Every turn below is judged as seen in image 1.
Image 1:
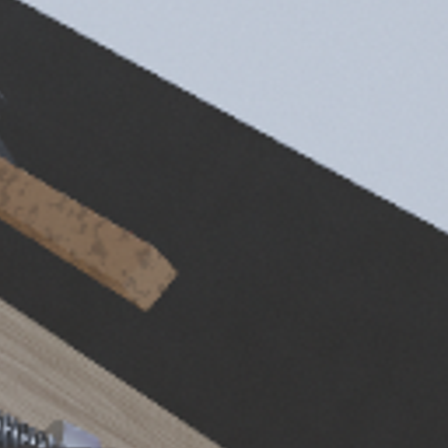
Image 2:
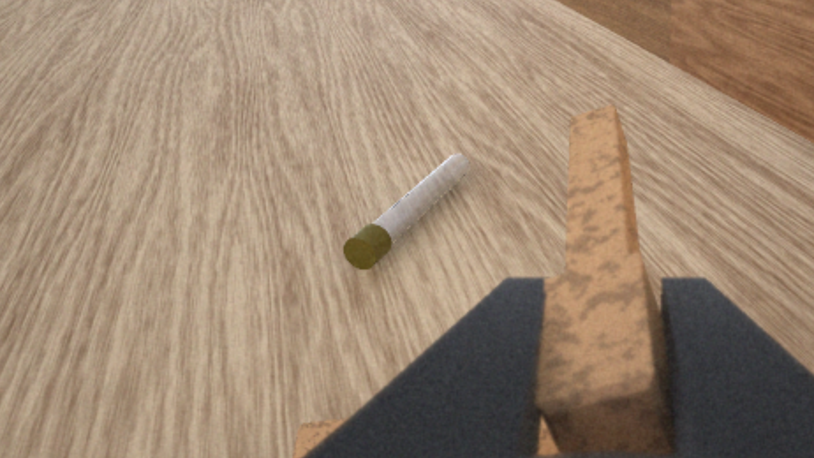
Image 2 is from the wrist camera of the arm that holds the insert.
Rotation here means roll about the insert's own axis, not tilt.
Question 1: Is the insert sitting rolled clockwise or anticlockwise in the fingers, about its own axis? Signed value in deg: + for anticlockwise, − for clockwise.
-18
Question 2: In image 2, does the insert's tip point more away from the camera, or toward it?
away
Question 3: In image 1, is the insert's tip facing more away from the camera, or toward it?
toward
